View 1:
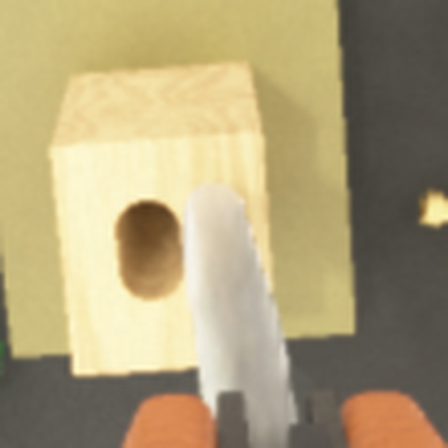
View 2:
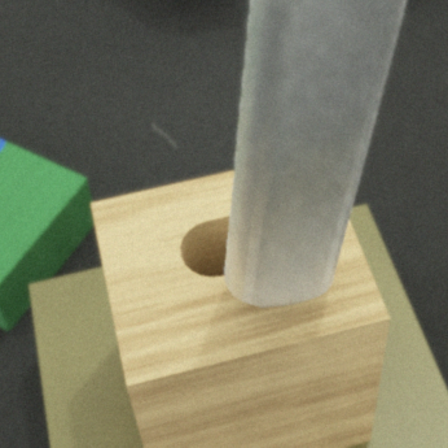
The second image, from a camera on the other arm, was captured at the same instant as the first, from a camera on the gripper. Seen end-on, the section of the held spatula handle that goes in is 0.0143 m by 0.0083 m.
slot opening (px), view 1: (149, 250)
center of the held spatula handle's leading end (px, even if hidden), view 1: (211, 225)
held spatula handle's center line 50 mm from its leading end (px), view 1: (240, 356)
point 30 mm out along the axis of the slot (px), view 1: (144, 346)
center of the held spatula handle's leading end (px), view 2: (276, 289)
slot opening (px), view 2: (235, 242)
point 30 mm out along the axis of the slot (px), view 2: (224, 93)
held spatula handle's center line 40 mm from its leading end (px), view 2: (313, 83)
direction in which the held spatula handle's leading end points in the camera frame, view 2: [-0.07, 0.64, 0.77]
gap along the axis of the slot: 0.6 mm
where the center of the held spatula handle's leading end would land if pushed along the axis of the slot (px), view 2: (276, 291)
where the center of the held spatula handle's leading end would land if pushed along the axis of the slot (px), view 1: (211, 223)
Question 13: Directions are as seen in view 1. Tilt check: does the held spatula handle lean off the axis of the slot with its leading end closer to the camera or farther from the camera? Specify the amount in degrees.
farther, 5°
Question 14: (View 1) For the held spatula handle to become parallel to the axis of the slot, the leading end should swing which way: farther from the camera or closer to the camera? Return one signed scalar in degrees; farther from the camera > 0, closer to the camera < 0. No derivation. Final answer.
-5
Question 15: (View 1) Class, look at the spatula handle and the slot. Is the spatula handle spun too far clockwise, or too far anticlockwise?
clockwise
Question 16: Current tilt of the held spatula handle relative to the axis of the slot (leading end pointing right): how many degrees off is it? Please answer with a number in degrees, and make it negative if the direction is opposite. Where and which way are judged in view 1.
-2
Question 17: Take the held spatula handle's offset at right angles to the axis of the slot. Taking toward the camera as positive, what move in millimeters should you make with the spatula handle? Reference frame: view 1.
-4.0 mm
